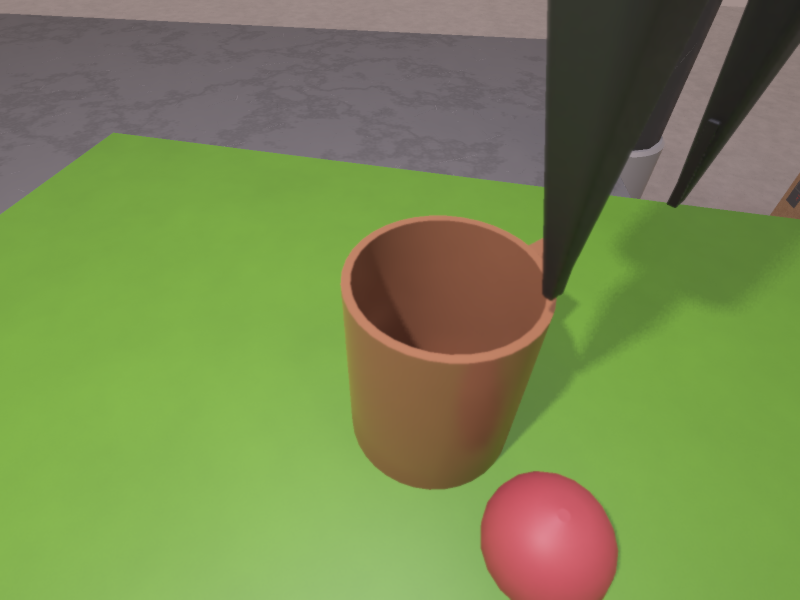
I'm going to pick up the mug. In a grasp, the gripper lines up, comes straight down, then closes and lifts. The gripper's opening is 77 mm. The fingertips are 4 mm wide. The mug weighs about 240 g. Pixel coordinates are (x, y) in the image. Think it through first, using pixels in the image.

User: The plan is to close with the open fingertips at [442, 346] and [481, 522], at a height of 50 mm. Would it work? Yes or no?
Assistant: Way in: clear.
The fingers overlap it by 46 mm from their tips.
Width at the pads: 3 mm
Once gripped, the pads press on it head-on.
Weight: about 240 g
Center of mass: [446, 359], 41 mm horizontally from the middle of where it's gripped
The pads can hold that.
Answer: Yes
